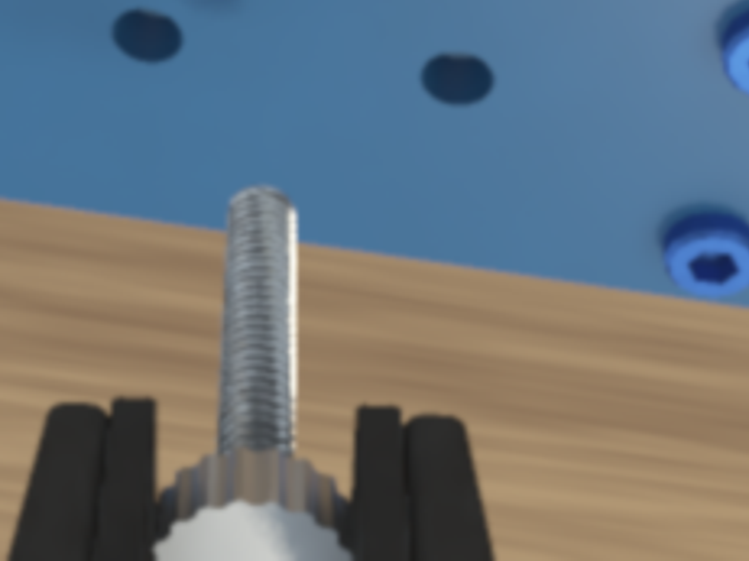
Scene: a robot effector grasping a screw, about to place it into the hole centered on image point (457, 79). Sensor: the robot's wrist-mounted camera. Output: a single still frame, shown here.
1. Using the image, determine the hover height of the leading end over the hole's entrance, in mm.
11.3 mm
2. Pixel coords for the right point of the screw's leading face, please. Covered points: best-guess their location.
(294, 212)
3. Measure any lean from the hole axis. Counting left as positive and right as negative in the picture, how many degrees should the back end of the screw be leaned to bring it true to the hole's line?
5°
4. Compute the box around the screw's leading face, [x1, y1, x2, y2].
[228, 183, 293, 236]
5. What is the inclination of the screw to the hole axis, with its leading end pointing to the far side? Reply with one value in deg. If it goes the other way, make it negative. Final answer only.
9
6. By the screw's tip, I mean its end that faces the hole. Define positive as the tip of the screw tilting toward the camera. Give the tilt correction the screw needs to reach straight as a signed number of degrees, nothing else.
9
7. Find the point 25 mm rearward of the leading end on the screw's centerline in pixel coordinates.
(252, 555)
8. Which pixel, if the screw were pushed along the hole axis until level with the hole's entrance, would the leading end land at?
(282, 76)
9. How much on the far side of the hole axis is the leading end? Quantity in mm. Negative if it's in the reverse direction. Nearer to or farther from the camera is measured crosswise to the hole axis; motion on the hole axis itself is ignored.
1.5
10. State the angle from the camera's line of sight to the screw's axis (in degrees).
39°
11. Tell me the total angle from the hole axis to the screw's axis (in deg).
10°
